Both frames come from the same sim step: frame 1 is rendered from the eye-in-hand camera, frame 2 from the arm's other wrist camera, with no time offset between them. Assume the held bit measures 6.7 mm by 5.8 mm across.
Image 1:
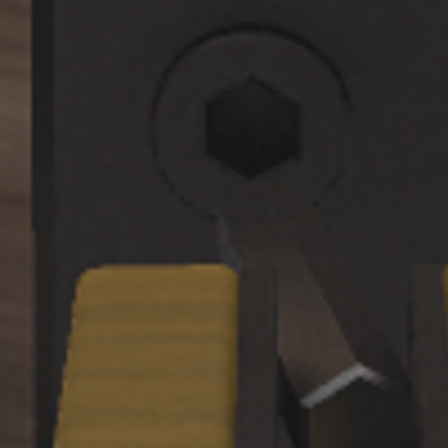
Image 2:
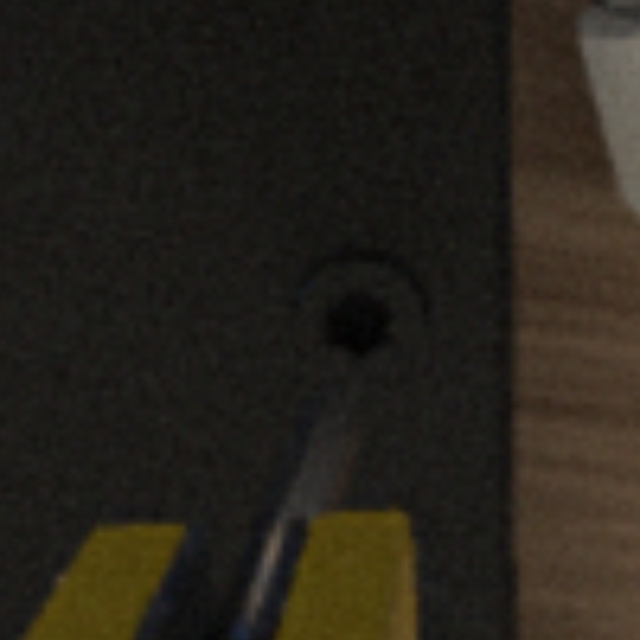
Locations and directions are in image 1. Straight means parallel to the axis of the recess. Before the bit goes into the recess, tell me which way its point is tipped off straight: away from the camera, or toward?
Away
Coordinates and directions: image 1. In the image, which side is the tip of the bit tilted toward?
Left
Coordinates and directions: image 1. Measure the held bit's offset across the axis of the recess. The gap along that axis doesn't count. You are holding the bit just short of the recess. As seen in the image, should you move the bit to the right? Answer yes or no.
No
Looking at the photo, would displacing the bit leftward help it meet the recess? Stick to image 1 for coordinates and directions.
Yes
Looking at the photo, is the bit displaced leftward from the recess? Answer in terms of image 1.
No
